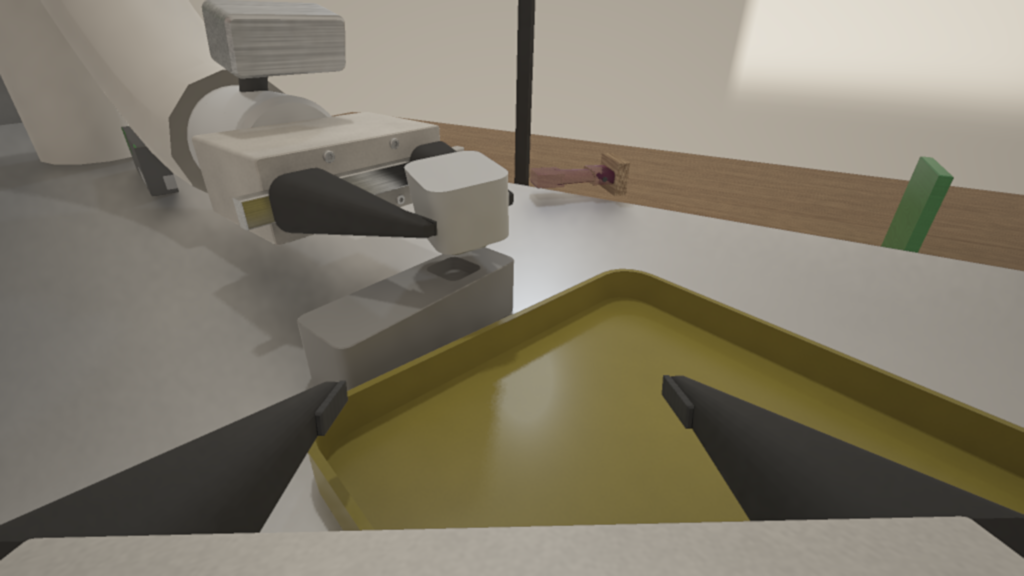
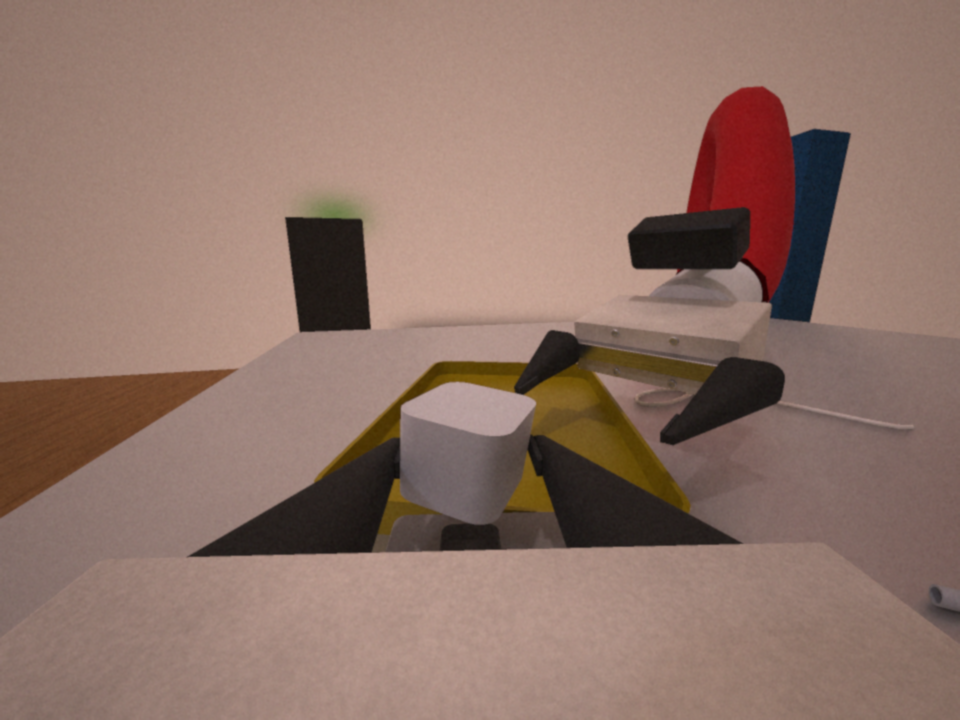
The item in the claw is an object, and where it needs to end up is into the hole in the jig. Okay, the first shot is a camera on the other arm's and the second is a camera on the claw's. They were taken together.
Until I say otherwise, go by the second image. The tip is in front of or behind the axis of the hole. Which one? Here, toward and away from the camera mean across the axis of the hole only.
Behind
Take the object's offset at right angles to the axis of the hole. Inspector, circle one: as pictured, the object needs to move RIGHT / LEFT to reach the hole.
Right
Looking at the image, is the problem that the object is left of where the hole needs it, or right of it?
It's left of it.
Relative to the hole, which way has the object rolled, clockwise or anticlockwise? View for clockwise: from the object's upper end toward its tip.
Clockwise
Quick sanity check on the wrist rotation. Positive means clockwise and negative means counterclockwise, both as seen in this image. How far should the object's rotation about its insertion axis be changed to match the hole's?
-24°
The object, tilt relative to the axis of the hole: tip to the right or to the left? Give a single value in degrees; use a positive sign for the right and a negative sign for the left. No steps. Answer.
-6
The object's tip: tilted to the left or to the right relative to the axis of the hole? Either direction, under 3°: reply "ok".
Left
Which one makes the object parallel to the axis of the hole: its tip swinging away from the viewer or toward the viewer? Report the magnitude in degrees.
0°
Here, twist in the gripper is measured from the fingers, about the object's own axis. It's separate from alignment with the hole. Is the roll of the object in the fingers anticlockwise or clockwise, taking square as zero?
Clockwise
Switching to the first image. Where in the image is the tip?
[464, 242]
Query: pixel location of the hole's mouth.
[453, 268]
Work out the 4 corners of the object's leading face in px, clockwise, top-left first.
[438, 239], [474, 229], [490, 245], [452, 256]
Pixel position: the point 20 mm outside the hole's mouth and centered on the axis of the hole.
[451, 223]
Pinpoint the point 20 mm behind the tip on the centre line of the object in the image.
[458, 196]
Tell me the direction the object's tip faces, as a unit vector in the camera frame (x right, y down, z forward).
[0.05, 0.82, 0.56]
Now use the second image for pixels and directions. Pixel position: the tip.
[463, 498]
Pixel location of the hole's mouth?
[470, 543]
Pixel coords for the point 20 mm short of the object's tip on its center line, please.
[469, 438]
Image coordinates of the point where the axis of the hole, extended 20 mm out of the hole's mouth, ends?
[469, 484]
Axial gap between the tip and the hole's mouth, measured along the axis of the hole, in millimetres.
12 mm
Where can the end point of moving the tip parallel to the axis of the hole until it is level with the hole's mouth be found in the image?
[463, 533]
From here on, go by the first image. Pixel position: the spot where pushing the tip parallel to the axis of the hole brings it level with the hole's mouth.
[464, 269]
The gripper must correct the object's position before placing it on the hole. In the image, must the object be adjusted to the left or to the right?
To the left
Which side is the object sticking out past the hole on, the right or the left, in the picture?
right
